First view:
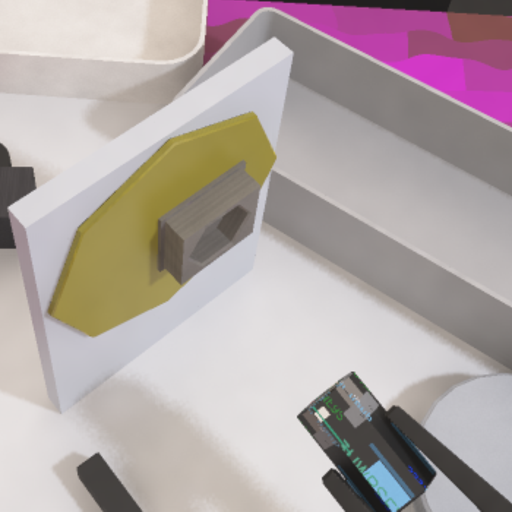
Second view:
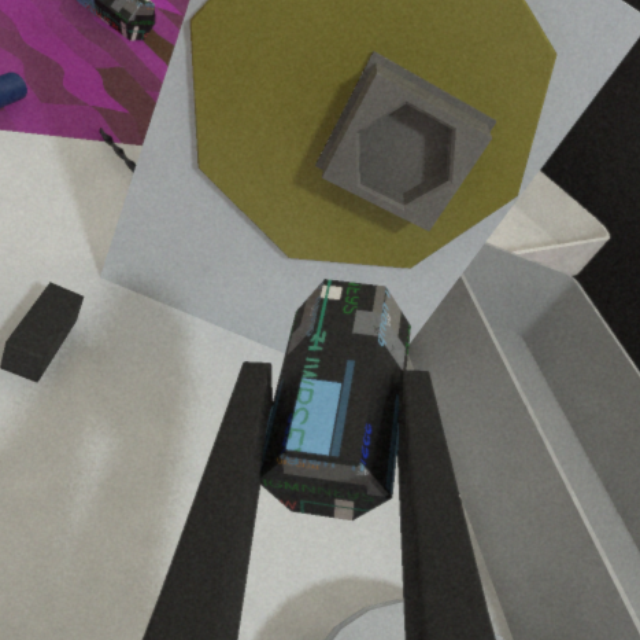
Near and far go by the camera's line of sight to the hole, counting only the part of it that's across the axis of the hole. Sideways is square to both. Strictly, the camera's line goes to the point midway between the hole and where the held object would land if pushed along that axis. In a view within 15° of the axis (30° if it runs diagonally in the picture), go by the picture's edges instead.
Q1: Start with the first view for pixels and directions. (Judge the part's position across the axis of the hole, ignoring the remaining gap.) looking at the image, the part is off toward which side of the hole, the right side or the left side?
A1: the left side
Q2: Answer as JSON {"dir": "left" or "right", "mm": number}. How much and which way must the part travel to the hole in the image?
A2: {"dir": "right", "mm": 14}
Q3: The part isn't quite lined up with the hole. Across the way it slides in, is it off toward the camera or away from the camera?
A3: away
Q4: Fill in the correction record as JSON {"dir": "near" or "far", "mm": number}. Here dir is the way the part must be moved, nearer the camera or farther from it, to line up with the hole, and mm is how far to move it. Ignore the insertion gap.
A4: {"dir": "near", "mm": 11}
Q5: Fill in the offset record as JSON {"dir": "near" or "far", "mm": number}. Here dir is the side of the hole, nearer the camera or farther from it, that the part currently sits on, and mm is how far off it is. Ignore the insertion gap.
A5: {"dir": "far", "mm": 11}
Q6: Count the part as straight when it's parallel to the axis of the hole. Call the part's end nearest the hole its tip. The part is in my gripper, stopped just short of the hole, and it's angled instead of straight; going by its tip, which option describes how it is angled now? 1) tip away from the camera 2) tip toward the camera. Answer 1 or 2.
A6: 2
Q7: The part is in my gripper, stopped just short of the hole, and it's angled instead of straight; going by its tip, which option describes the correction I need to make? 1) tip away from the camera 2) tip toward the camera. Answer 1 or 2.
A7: 1
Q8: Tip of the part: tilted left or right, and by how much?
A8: Right by 6°
